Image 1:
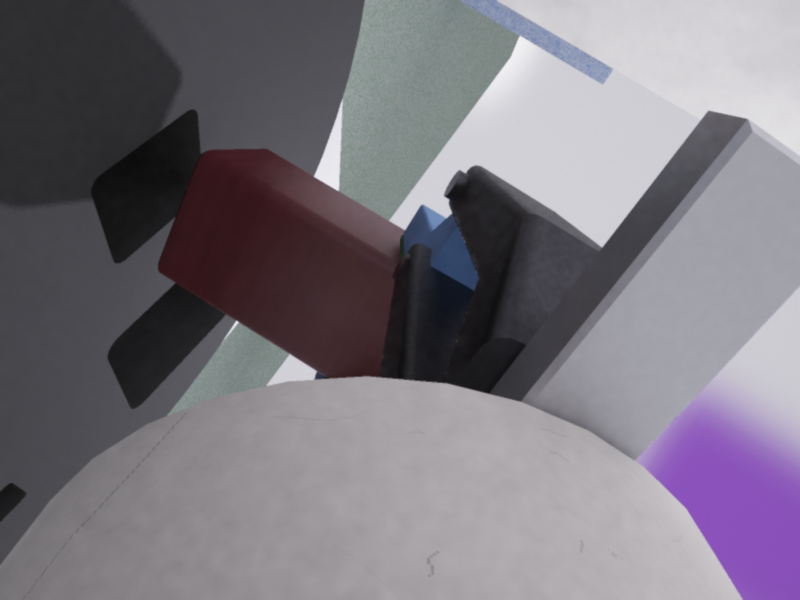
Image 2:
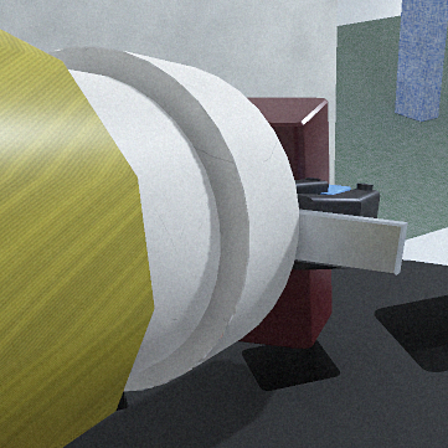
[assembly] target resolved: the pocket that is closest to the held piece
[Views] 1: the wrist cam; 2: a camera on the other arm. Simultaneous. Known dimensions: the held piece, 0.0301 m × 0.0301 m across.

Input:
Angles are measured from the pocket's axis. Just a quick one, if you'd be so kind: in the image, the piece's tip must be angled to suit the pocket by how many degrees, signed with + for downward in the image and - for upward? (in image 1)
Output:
-2°
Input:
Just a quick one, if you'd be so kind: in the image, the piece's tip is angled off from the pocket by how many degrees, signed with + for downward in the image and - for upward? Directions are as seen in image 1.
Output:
+2°
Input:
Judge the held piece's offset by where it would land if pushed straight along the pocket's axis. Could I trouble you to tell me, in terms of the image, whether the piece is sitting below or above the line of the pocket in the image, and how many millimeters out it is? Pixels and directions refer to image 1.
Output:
Above, 4.2 mm
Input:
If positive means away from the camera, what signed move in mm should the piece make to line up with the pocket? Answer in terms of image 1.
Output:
-1.9 mm
